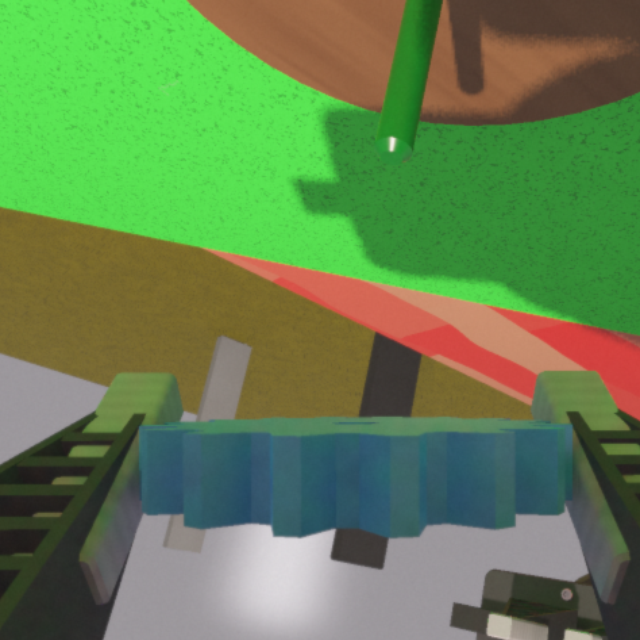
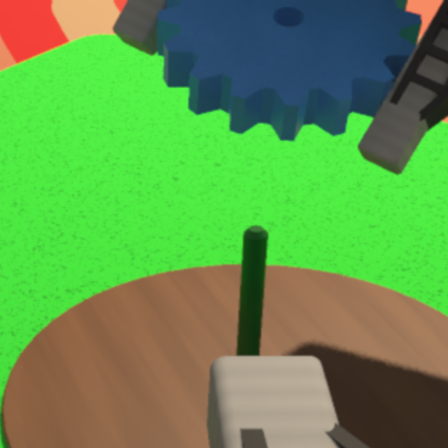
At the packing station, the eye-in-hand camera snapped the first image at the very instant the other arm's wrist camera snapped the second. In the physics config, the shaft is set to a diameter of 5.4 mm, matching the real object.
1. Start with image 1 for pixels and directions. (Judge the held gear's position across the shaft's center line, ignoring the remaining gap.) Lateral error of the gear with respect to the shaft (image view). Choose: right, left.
Right
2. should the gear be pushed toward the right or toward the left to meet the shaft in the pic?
toward the left
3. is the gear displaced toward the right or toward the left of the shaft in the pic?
toward the right
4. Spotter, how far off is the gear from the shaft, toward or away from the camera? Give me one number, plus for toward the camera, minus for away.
+2.3 mm
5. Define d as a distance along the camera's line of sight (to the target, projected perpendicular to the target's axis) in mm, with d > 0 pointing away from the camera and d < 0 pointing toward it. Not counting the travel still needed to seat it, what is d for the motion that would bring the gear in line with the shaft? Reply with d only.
2.3
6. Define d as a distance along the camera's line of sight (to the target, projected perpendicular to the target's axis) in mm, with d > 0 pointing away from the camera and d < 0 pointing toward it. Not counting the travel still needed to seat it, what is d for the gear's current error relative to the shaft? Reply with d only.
-2.3
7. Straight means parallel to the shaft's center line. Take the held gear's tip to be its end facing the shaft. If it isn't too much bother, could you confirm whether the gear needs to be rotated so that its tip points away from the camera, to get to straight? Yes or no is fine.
Yes
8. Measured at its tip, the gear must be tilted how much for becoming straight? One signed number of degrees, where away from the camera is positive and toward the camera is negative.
+14.2°
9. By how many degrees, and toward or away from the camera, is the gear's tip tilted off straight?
14.2 degrees, toward the camera.
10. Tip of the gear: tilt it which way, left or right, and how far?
11.9° to the right
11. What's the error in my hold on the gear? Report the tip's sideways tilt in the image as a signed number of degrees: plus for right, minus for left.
-11.9°
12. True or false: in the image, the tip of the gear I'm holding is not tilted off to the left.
False
